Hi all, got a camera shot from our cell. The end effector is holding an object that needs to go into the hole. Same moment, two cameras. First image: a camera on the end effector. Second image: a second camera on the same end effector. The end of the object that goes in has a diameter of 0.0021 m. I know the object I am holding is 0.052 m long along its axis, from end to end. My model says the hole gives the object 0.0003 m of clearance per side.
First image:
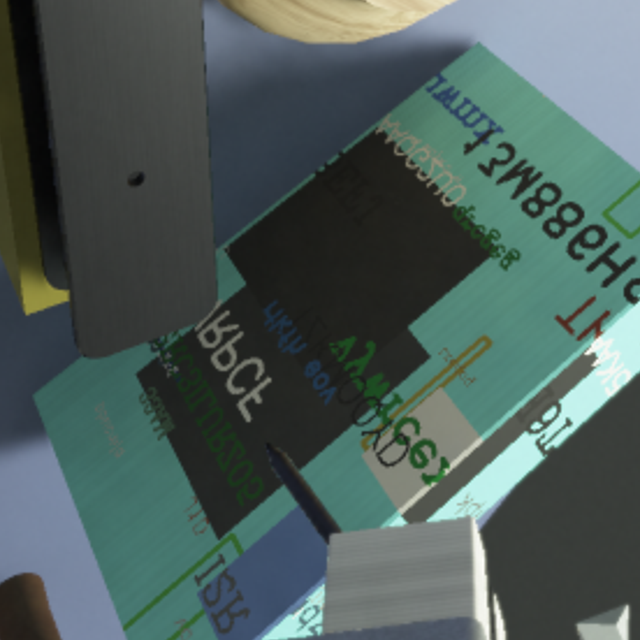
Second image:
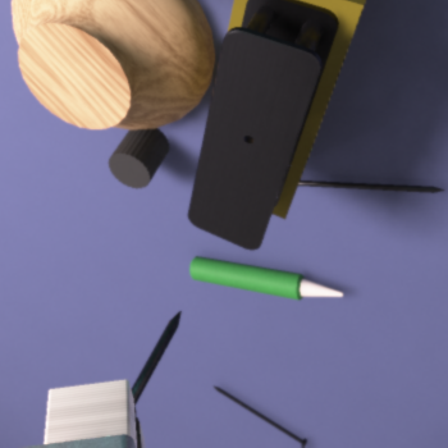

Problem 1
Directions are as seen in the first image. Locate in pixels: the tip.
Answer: (266, 442)

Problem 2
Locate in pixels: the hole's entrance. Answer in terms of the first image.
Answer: (136, 178)

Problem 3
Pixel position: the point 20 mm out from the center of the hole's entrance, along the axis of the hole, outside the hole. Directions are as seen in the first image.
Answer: (184, 258)

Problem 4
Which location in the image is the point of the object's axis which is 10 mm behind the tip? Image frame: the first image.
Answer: (310, 504)

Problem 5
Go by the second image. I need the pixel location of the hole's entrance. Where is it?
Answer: (248, 139)

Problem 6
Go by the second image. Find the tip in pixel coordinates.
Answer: (180, 311)

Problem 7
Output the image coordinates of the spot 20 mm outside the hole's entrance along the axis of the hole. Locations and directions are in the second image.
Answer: (222, 193)

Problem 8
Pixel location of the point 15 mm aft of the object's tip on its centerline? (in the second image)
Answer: (144, 376)

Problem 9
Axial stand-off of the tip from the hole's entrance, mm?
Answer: 53 mm

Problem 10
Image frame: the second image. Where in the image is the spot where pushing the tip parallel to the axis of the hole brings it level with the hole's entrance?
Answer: (259, 142)

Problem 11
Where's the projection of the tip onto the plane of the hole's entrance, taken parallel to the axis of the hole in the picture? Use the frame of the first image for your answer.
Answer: (117, 187)

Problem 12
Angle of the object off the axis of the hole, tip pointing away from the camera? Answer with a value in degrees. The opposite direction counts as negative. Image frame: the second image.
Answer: -3

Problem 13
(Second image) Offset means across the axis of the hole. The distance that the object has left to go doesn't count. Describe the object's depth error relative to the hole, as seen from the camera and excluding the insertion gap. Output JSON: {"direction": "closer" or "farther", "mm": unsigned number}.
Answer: {"direction": "closer", "mm": 1}

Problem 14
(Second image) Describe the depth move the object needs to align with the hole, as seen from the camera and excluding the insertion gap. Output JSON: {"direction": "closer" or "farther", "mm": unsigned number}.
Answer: {"direction": "farther", "mm": 1}

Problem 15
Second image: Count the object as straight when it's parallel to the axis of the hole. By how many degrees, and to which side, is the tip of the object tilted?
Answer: 3° to the right

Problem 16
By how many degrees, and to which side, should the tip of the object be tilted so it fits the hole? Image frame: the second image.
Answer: 3° to the left

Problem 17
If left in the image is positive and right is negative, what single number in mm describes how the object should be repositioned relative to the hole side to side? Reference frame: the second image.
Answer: +3 mm

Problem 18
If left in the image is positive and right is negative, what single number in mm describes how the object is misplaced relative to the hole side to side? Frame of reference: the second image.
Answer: -3 mm
